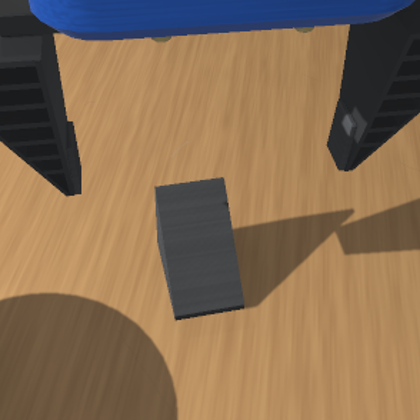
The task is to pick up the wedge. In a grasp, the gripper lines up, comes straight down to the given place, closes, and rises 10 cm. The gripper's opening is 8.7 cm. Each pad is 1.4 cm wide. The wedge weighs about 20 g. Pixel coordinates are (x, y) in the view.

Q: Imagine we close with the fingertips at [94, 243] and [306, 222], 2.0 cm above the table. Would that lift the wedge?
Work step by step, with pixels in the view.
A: Way in: clear.
The fingers overlap it by 1.1 cm from their tips.
Width at the pads: 2.8 cm
Once gripped, the pads press on it head-on.
Weight: about 20 g
Center of mass: [196, 245], 0.1 cm horizontally from the middle of where it's gripped
The pads can hold that.
Answer: Yes
